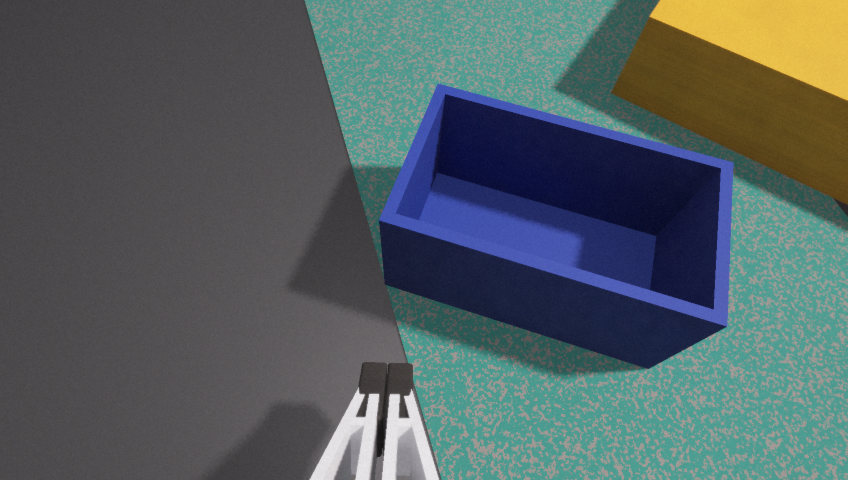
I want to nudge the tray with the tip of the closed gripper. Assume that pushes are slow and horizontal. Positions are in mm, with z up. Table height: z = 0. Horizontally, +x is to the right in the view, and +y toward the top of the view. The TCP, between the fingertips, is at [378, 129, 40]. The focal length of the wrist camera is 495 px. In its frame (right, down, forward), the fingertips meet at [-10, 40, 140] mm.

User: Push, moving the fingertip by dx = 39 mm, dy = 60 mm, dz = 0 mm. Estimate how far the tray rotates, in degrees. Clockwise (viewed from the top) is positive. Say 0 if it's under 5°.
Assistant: 15

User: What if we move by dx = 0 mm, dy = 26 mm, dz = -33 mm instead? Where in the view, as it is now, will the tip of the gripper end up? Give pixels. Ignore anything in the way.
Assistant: [392, 328]

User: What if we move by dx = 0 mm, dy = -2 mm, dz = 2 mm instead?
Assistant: [386, 387]

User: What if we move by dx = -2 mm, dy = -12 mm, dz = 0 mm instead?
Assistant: [379, 424]

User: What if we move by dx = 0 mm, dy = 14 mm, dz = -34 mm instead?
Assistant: [392, 361]
